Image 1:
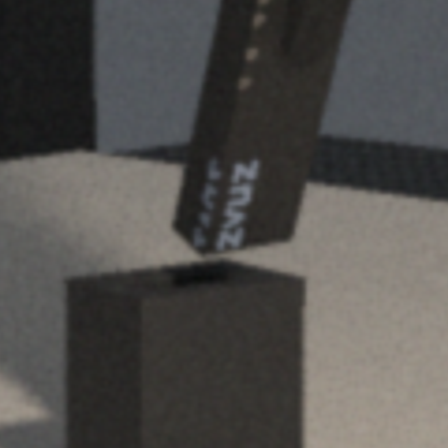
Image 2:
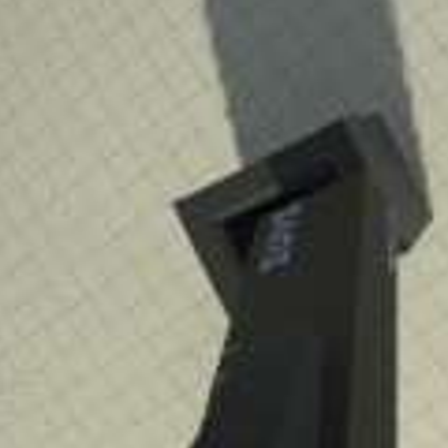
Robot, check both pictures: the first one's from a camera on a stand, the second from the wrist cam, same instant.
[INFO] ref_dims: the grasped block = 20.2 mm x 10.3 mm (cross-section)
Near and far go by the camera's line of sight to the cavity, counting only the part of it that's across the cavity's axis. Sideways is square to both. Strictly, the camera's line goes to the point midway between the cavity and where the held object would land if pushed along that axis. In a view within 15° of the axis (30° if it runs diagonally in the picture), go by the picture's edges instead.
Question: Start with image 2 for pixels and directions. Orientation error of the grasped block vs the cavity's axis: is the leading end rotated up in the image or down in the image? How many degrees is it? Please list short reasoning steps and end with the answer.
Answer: Leading end at (328, 217)
30 mm back along its center line: (312, 327)
If it were straight, that would be at (277, 248)
The difference has a component of 87.3 px down in the image
At about 7.55 px/mm, that's 87.3 / 7.55 = 11.6 mm
Its rear end leans asin(11.6 / 30) = 23° that way, so its leading end points up in the image
=> up, 23°
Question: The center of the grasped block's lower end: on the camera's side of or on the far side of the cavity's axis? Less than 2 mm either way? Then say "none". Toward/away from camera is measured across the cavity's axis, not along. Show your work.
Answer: Image 2: leading end at (328, 217), cavity at (286, 227)
Image 1: leading end at (231, 235), cavity at (184, 277)
Let g be the gap along the axis, d the offset away from image 2's camera, and s the offset downward in image 2
s ≈ 2.0 mm
In image 2 it looks -6.9 mm out along the axis: 0.31 g + 0.95 d - 0.02 s = -6.9
In image 1 it looks 7.7 mm out along the axis: 0.98 g - 0.11 d - 0.14 s = 7.7
Solving: g = 7.1 mm, d = -9.5 mm
=> camera's side
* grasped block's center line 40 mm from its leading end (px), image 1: (276, 42)
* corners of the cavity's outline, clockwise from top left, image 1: (114, 279), (214, 266), (253, 276), (152, 289)
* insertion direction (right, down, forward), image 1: [0.03, 0.97, 0.23]
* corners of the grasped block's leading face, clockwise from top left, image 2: (260, 217), (366, 166), (397, 216), (292, 264)
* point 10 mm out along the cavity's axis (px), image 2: (269, 236)
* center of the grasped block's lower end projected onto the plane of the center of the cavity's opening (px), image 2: (337, 211)
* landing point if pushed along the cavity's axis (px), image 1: (231, 273)
